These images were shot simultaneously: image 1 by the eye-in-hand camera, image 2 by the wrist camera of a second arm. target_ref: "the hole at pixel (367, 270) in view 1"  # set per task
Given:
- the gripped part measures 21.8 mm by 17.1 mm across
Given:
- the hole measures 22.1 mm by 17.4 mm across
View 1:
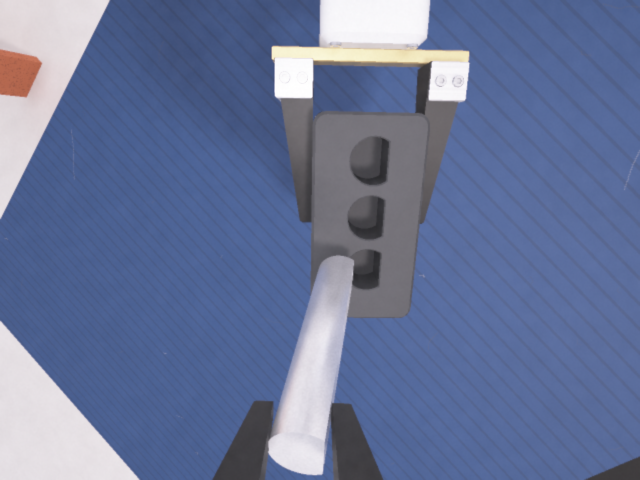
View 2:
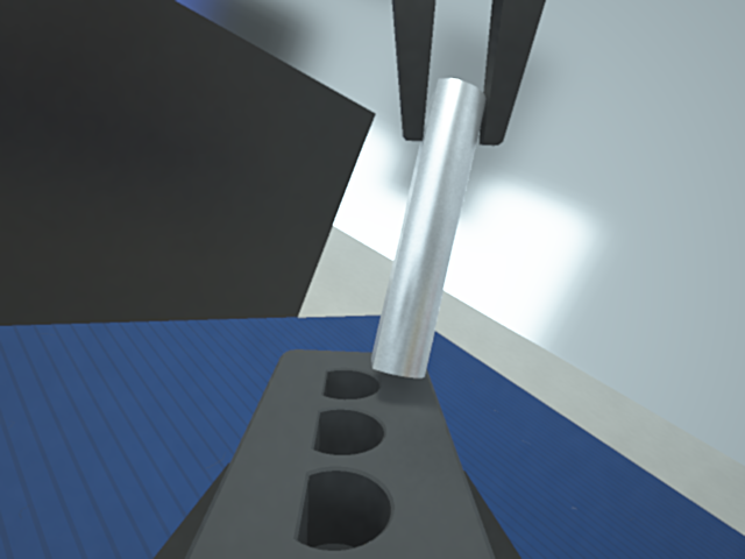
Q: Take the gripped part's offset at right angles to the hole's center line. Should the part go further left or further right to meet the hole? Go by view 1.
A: right

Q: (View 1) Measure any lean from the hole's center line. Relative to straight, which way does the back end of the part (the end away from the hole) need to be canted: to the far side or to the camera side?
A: Camera side

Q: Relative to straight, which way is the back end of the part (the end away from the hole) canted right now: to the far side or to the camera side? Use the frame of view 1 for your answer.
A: Far side

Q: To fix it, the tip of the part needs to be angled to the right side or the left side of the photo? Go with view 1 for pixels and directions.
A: It needs to be angled to the left side.

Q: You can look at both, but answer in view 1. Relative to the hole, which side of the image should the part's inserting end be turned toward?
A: Left

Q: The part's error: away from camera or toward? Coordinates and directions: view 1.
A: Toward the camera.

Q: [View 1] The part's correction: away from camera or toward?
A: Away from the camera.

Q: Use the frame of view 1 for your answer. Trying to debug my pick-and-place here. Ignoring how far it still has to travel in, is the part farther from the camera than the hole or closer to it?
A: Closer
